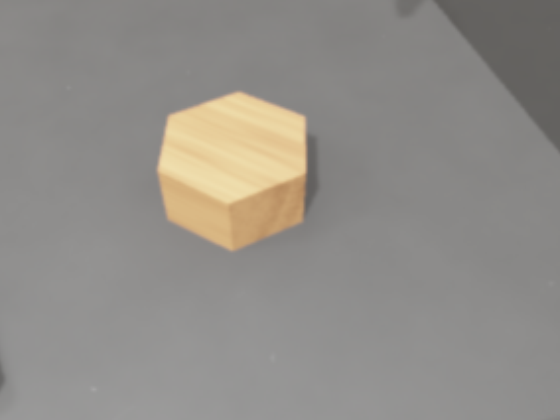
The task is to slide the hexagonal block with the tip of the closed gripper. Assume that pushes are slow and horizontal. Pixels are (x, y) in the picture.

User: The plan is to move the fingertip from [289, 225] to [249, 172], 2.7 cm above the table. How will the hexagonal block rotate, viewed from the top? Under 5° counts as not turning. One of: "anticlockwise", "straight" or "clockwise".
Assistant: straight
